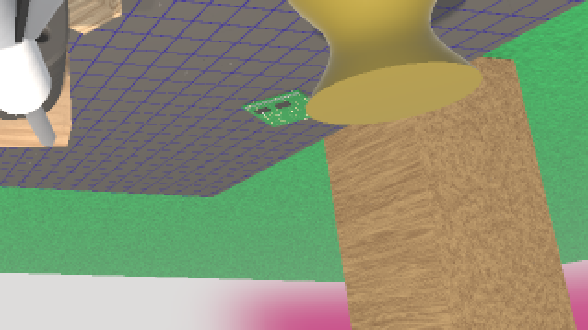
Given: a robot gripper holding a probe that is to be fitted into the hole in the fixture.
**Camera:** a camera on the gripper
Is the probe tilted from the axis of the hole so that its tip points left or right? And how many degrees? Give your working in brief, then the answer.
Tip at (51, 145)
50 mm back along its center line: (6, 59)
If it were straight, that would be at (64, 53)
The difference has a component of 56.7 px left
At about 5.43 px/mm, that's 56.7 / 5.43 = 10.4 mm
Its rear end leans asin(10.4 / 50) = 12° that way, so its tip points right
Answer: 12° right

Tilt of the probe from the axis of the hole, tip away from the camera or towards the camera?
Away

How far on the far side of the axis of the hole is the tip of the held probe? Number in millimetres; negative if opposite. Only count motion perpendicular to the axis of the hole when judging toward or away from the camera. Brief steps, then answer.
Tip at (51, 145), hole at (40, 33)
Gap along the axis ≈ 9.2 mm
Pushed straight in, it lands at (50, 157)
Its miss has a component of 122.7 px towards the camera
Scale that way ≈ 3.4 px/mm
Offset = 122.7 / 3.4 = 36.1 mm
Answer: -36.1
